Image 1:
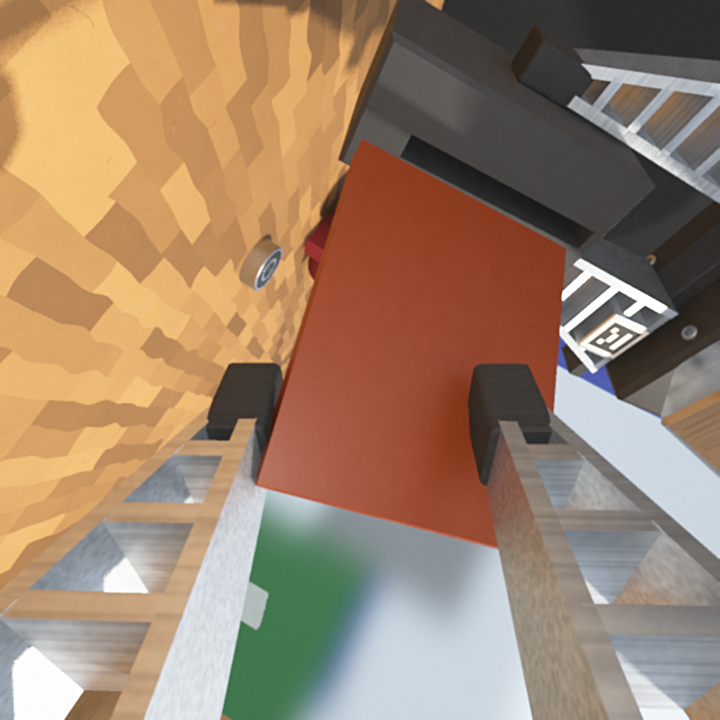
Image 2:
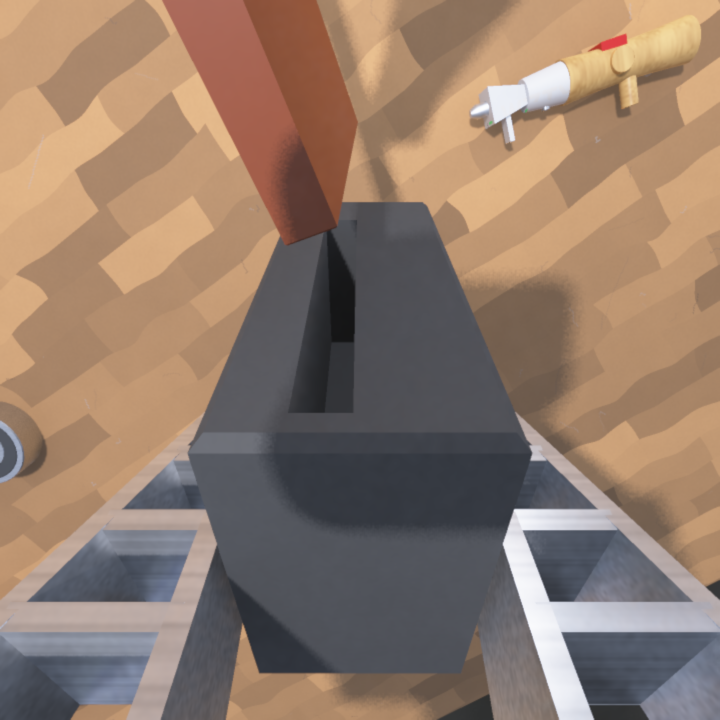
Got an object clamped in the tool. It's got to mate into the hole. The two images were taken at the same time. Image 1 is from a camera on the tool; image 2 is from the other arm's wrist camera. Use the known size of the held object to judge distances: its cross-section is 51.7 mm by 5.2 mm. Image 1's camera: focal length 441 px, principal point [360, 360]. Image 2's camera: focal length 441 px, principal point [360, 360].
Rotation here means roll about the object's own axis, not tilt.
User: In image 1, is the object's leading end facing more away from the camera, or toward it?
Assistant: away
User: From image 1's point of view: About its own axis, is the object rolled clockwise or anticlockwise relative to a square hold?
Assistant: clockwise
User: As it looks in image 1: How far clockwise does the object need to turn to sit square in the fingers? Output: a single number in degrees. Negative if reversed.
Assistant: -25
